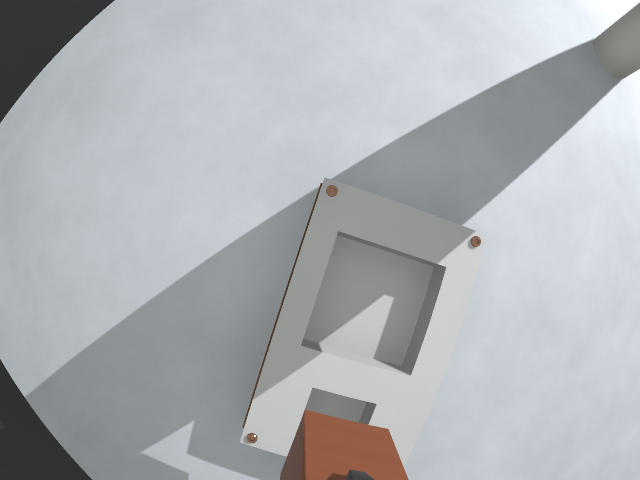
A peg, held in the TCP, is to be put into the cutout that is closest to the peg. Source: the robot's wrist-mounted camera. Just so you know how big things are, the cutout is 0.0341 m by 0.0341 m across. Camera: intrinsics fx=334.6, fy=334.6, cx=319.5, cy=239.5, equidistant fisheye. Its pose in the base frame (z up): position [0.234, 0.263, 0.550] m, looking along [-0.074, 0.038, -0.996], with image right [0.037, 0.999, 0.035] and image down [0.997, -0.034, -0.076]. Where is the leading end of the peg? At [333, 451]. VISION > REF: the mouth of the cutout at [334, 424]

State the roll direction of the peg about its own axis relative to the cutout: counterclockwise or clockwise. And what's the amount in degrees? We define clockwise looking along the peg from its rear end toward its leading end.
0.0°
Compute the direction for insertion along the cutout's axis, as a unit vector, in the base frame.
[0.00, 0.00, -1.00]
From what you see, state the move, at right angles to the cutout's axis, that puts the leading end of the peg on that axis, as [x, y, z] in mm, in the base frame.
[9.9, 3.4, 0.0]
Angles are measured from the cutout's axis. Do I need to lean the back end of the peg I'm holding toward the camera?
Yes.
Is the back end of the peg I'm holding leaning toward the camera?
No.
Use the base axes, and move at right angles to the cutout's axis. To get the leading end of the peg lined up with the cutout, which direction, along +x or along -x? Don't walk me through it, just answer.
+x
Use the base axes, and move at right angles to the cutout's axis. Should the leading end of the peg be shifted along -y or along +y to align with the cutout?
+y
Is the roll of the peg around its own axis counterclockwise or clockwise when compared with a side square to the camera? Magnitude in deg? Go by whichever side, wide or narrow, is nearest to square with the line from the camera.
clockwise, 22.9°
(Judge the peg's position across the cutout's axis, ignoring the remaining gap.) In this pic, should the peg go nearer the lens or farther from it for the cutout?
Farther
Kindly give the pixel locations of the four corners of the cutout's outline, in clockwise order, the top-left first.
[312, 387], [376, 403], [354, 457], [292, 442]
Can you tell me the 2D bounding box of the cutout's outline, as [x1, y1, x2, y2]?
[292, 387, 376, 457]
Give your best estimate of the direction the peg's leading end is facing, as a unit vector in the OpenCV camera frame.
[-0.02, 0.00, 1.00]
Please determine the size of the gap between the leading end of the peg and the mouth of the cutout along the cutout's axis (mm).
42.7 mm
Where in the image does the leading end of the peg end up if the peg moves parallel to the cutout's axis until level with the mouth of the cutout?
[327, 408]
